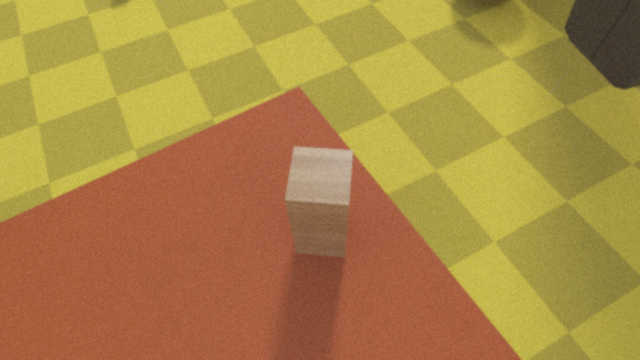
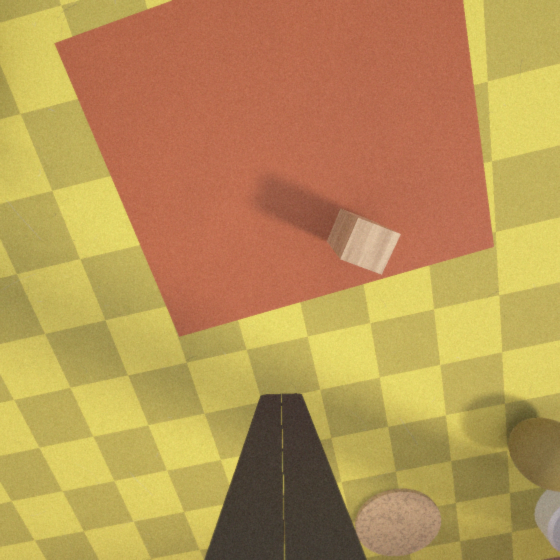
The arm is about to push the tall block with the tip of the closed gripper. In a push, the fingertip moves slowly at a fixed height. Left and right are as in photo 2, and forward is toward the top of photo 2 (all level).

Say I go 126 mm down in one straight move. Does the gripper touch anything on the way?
No.
